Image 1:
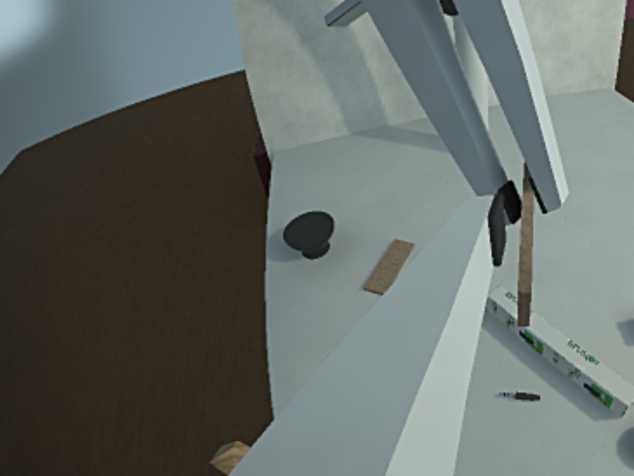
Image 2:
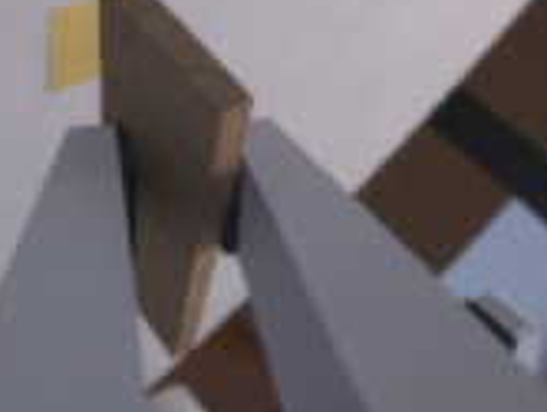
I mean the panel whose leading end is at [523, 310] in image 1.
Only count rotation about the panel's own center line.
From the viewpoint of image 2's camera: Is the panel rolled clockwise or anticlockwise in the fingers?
anticlockwise
